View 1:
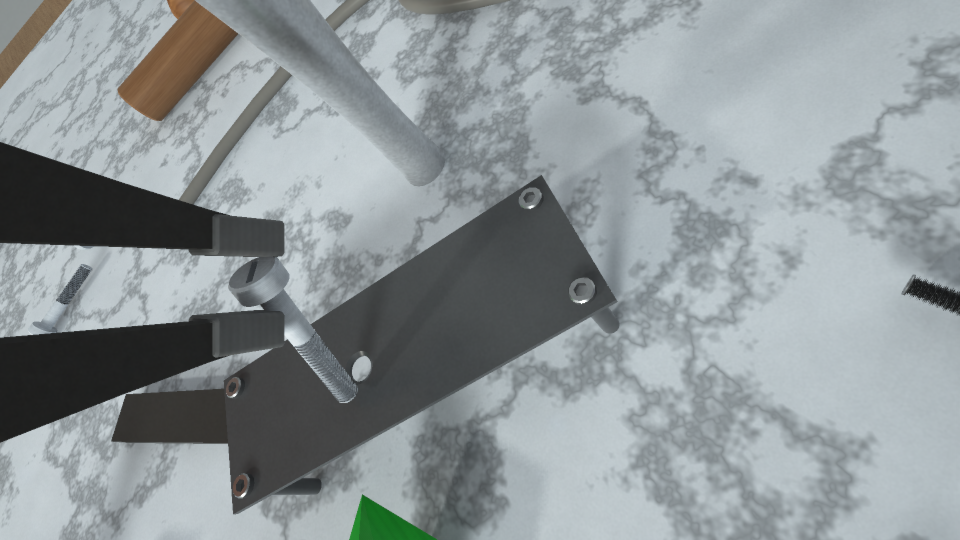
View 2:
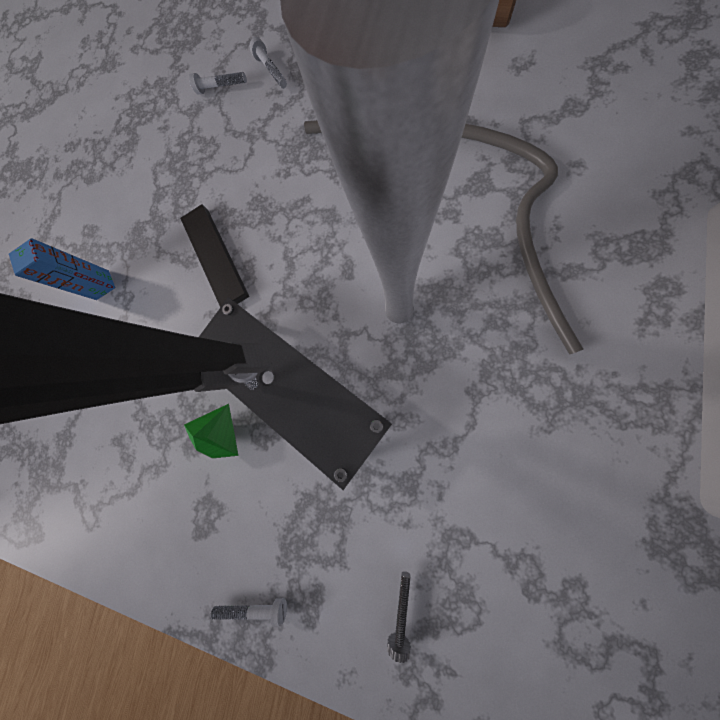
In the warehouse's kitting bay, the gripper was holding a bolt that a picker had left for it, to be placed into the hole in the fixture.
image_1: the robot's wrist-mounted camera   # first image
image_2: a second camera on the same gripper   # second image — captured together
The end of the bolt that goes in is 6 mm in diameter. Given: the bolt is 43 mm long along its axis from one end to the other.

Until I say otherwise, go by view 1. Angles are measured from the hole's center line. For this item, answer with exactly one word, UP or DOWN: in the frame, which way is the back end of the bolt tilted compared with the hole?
UP

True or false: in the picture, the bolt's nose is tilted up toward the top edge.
False

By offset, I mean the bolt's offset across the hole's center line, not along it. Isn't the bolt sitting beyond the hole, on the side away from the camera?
No

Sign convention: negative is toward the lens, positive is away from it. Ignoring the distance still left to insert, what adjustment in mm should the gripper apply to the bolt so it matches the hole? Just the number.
2.0

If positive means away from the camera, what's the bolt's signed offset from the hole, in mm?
-2.0 mm

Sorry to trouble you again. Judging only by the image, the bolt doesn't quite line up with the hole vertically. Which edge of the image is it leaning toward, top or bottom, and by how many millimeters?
Bottom, 7.2 mm

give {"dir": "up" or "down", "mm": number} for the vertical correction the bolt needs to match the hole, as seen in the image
{"dir": "up", "mm": 7.2}
